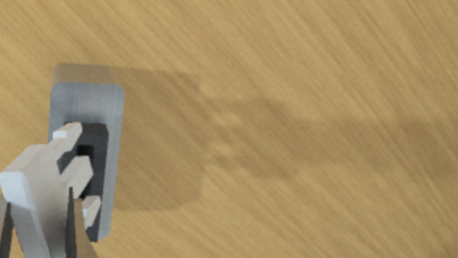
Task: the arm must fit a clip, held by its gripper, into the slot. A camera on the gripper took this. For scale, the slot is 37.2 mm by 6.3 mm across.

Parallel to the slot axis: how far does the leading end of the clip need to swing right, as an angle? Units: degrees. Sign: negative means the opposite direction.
-20

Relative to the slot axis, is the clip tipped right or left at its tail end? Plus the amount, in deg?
left, 20°

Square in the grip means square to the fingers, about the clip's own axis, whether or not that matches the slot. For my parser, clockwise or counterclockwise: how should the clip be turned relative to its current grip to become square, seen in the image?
clockwise

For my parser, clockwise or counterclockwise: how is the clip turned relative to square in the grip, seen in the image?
counterclockwise

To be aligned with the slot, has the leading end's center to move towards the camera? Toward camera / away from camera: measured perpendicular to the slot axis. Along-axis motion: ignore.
no

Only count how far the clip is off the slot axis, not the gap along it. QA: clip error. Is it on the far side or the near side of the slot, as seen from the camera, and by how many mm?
Near side, 12.6 mm

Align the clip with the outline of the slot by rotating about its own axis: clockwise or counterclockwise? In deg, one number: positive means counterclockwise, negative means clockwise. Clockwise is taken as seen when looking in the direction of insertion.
-18

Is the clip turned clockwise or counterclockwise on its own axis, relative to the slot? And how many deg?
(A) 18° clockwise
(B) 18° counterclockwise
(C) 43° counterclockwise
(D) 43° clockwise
B

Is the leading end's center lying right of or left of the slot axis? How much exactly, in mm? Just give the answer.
right, 2.0 mm

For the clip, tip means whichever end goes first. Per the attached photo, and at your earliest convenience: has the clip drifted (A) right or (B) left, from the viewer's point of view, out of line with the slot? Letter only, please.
A

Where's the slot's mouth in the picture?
(81, 190)

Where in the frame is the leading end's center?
(84, 165)

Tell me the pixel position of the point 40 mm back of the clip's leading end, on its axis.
(39, 226)

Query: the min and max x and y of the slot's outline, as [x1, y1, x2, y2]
[69, 144, 94, 232]

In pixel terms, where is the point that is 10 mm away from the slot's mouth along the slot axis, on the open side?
(83, 204)

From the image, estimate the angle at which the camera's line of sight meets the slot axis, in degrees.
28°

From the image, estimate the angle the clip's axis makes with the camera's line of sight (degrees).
32°

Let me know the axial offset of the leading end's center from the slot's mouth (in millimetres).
4.8 mm

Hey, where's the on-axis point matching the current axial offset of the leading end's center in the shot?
(82, 197)

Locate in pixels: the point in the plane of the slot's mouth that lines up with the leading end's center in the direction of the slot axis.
(83, 159)
